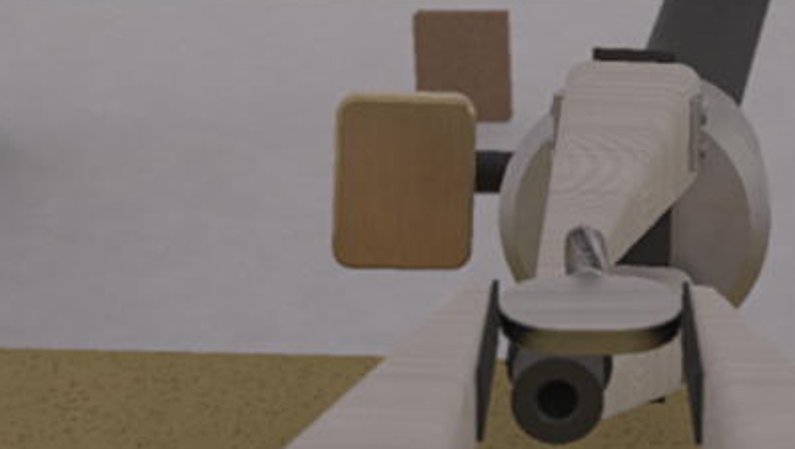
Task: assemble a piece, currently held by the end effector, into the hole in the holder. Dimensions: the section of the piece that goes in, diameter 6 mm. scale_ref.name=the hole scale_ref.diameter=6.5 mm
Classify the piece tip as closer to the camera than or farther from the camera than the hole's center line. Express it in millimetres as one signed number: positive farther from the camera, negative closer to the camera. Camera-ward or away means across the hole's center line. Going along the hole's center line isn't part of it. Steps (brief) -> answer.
Tip at (584, 242), hole at (557, 401)
Gap along the axis ≈ 4.8 mm
Pushed straight in, it lands at (584, 231)
Its miss has a component of 170.8 px closer to the camera
Scale that way ≈ 6.28 px/mm
Offset = 170.8 / 6.28 = 27.2 mm
Answer: -27.2

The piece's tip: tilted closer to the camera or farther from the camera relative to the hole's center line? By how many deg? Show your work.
If it were straight, the piece would be seen about 20° from end-on
It's seen about 22° from end-on
Its back end leans 22 - 20 = 2° farther from the camera, so its tip points closer to the camera
Answer: Closer, 2 degrees

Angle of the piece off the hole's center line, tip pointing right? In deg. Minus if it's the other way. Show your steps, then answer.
Tip at (584, 242)
30 mm back along its center line: (592, 334)
If it were straight, that would be at (582, 324)
The difference has a component of 9.9 px right
At about 8.11 px/mm, that's 9.9 / 8.11 = 1.2 mm
Its back end leans asin(1.2 / 30) = 2° that way, so its tip points left
Answer: -2
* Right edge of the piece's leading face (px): (604, 243)
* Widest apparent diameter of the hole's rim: 43 px
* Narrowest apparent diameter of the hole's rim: 39 px
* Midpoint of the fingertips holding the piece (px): (590, 311)
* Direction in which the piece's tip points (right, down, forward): [-0.02, -0.26, 0.97]
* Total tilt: 3 degrees
